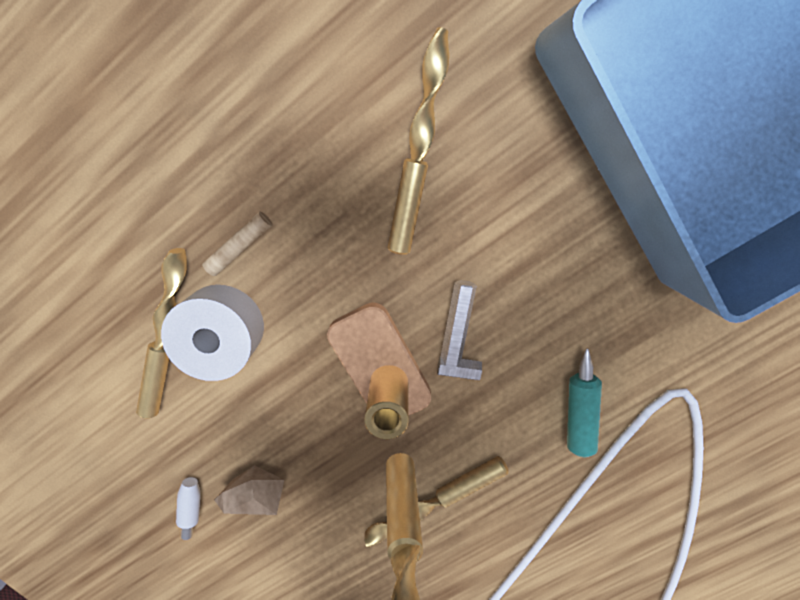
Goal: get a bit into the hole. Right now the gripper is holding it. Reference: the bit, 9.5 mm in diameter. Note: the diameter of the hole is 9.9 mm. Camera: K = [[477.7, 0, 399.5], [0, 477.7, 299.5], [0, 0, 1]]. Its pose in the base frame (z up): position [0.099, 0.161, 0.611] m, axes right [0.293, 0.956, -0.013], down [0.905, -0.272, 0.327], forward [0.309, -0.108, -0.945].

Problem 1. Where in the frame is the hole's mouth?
(386, 421)

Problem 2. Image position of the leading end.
(399, 463)

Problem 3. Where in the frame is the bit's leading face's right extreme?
(411, 463)

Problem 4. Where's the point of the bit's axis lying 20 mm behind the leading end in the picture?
(402, 507)

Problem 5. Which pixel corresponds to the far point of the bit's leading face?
(399, 472)

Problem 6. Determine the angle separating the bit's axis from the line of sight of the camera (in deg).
38.1

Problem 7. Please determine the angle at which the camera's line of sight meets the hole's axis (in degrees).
33.4

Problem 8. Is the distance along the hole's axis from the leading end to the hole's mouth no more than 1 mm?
no

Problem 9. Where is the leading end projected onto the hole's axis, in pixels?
(383, 464)

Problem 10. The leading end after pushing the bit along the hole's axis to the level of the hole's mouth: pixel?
(400, 420)

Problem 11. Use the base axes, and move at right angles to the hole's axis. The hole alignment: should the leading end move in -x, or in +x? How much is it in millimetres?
1.2 mm -x

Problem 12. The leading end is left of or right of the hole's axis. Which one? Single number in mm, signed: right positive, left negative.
5.5

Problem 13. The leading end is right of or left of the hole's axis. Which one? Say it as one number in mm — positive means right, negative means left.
5.5

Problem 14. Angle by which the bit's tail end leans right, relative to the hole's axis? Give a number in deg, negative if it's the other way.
3.0

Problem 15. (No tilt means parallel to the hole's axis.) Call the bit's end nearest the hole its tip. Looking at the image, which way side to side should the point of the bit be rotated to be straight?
Right

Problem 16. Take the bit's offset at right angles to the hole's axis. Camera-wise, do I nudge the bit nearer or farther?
farther

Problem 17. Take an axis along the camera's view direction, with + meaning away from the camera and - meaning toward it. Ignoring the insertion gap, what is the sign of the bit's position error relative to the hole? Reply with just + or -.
-

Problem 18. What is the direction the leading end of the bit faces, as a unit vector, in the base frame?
[-0.02, -0.05, -1.00]

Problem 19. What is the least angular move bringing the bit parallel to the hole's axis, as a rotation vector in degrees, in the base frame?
[3, -1, 0]

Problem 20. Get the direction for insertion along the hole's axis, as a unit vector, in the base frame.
[0.00, 0.00, -1.00]

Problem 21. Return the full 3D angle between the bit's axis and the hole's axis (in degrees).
3.0
